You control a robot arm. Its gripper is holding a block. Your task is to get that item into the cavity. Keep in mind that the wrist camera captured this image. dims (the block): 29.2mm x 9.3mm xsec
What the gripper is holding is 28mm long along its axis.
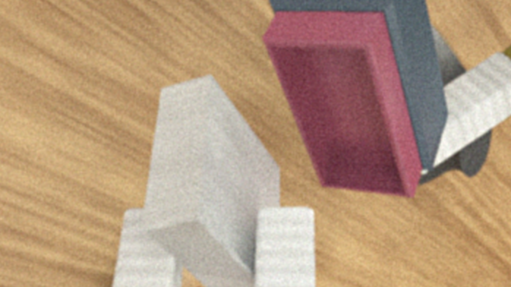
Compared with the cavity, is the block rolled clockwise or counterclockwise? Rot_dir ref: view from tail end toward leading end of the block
Counterclockwise
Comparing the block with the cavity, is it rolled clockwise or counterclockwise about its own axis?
Counterclockwise
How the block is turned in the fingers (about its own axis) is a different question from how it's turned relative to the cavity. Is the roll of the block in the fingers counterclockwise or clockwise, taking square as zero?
Counterclockwise
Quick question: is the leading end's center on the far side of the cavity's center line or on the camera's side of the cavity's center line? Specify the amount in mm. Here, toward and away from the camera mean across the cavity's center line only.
Far side, 11 mm
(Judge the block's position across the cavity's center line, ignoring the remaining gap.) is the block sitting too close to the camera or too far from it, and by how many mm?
too far from the camera, 11 mm
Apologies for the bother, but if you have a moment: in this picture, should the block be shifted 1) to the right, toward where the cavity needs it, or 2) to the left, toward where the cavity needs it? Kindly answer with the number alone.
1
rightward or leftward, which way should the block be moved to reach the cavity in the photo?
rightward
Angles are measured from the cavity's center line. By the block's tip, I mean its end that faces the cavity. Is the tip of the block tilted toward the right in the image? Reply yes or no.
no
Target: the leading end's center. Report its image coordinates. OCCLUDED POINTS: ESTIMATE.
(224, 129)
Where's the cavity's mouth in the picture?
(342, 125)
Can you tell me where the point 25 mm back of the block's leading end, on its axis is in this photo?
(215, 254)
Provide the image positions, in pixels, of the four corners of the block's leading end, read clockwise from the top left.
(165, 87), (210, 74), (277, 166), (237, 175)
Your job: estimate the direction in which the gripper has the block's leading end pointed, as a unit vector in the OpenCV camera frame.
[0.01, -0.76, 0.65]
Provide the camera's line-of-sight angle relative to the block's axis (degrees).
52.6°
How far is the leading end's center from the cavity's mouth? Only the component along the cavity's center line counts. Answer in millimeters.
4 mm
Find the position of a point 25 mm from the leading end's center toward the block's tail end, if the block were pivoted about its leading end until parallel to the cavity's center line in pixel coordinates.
(163, 245)
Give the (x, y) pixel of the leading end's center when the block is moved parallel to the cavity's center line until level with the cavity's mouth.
(232, 113)
